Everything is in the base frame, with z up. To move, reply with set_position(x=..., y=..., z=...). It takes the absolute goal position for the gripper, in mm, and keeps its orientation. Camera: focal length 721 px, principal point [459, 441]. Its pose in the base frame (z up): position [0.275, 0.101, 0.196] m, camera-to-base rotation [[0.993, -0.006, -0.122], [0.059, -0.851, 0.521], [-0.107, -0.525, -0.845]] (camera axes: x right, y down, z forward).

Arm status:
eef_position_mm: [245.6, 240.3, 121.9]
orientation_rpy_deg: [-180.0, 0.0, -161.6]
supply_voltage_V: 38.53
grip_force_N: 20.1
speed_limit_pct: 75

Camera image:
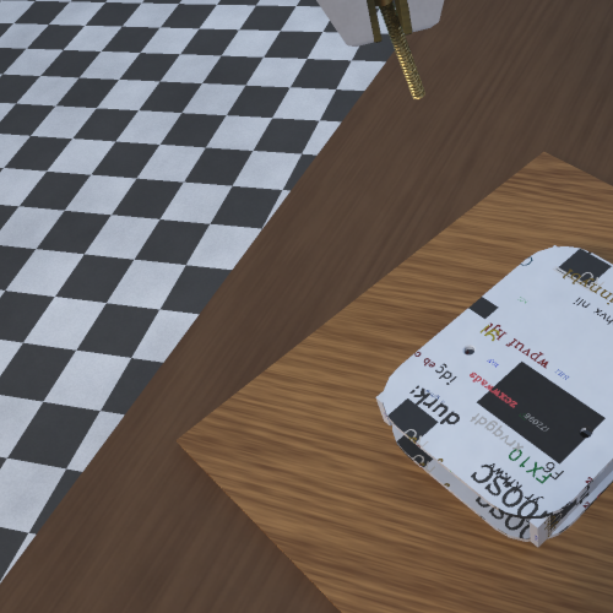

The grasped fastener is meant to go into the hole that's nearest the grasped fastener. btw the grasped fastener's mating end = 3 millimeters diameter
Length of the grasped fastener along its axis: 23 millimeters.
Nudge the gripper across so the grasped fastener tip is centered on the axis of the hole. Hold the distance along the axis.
set_position(x=248.2, y=239.7, z=121.9)
